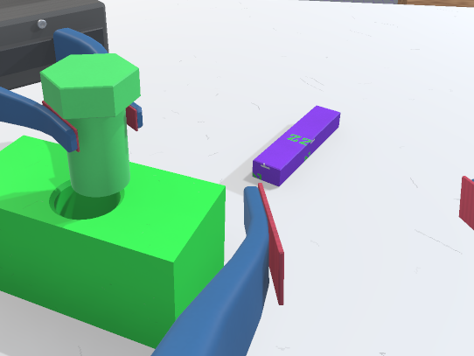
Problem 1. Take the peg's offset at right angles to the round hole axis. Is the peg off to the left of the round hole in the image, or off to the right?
It's off to the right.
